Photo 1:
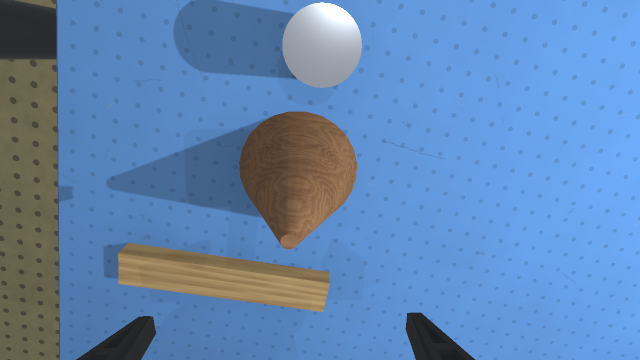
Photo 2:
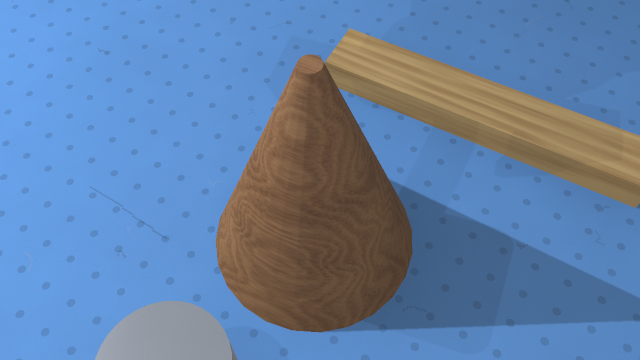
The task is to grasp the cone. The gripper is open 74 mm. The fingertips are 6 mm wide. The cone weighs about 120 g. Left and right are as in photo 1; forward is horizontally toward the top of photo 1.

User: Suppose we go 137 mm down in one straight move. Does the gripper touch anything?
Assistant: Yes.
